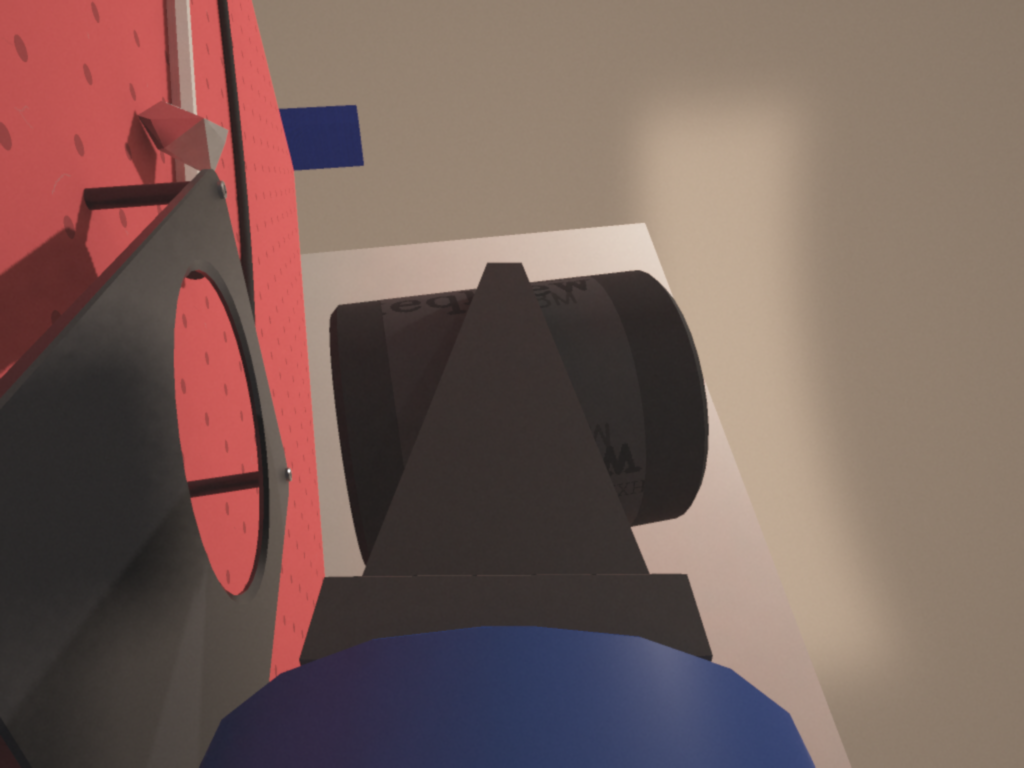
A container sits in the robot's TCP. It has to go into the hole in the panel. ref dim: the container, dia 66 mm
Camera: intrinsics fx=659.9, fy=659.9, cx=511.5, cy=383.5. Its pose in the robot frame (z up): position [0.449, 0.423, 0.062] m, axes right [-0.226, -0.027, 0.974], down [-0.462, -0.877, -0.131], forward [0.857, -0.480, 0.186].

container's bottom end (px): (351, 439)
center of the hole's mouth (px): (232, 429)
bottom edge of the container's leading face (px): (368, 564)
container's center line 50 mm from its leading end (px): (547, 409)
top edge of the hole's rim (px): (212, 273)
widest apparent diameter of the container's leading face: 255 px
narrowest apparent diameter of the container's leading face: 20 px
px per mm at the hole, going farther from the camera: 1.1
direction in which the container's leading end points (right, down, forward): [-0.98, 0.14, -0.17]
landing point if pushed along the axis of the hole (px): (254, 453)
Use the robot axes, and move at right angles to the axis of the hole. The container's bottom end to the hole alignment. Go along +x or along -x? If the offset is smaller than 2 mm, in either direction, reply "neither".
-x
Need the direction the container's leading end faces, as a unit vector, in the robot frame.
[0.01, -0.01, -1.00]
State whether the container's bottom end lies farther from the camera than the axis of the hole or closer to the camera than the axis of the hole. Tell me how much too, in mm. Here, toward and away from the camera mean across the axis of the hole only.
farther, 19.8 mm
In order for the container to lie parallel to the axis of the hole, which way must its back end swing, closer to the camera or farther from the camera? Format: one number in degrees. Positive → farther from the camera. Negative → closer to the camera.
+0.8
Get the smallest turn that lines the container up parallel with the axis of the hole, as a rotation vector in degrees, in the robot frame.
[1, 0, 0]
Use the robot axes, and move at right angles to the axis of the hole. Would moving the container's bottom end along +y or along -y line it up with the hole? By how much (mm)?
+y, 15.2 mm
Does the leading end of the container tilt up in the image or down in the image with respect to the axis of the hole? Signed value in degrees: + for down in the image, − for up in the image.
+0.5
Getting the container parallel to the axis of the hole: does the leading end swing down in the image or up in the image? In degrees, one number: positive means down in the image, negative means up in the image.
-0.5
